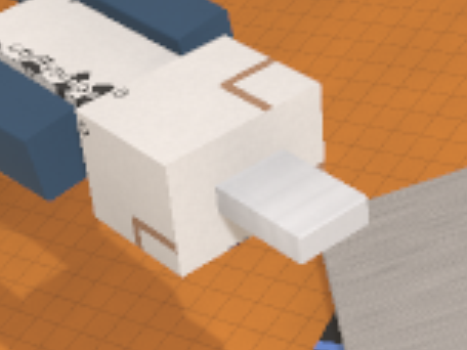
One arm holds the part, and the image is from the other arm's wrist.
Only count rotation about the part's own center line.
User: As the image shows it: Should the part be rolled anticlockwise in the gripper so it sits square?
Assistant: yes
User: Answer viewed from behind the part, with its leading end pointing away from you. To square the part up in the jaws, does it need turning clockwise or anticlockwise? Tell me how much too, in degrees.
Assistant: 7.8° clockwise
